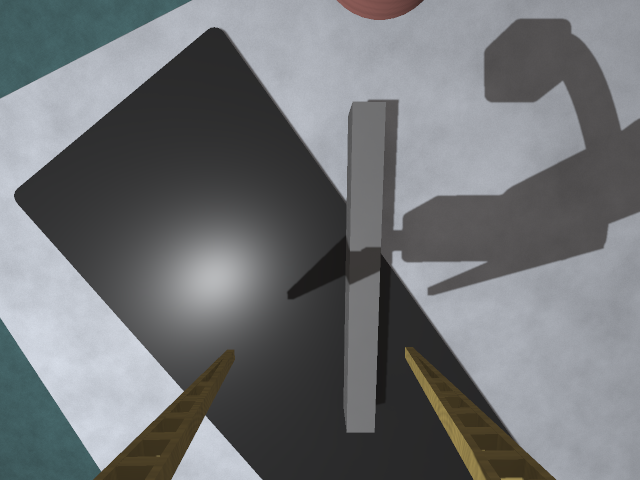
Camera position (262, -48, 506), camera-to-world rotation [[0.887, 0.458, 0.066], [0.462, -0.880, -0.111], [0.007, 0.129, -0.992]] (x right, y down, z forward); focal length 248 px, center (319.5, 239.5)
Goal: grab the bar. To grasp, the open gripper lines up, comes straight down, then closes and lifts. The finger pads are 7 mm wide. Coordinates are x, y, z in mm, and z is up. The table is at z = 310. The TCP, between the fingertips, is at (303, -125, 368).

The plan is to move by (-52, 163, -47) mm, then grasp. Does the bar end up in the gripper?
No

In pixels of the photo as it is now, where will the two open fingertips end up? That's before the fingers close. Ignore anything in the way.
(288, 90) and (434, 89)

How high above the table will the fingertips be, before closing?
11 mm
